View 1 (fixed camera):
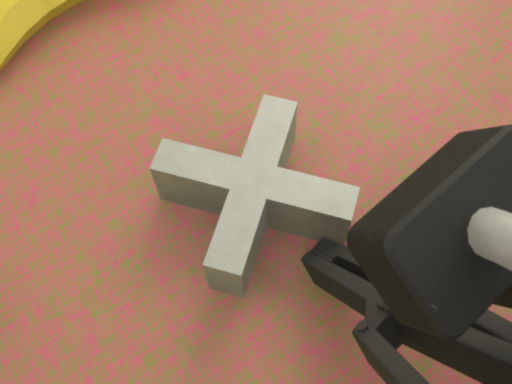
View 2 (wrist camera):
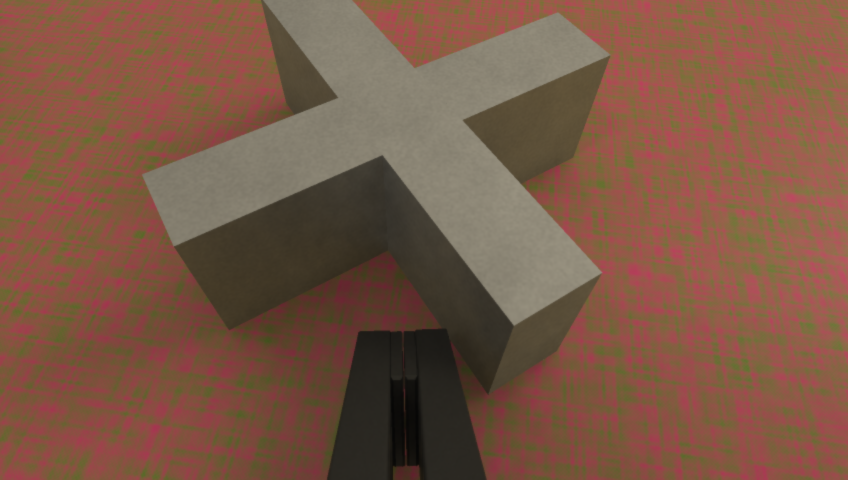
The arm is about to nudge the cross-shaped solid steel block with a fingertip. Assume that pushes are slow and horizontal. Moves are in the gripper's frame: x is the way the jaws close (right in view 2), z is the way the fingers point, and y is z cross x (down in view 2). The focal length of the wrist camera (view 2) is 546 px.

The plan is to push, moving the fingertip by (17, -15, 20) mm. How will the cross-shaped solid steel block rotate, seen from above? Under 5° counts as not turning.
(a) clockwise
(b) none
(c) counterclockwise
c

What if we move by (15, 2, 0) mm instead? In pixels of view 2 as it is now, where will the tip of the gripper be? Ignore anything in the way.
(480, 379)

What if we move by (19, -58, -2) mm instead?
(524, 42)

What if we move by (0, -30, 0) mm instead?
(400, 219)
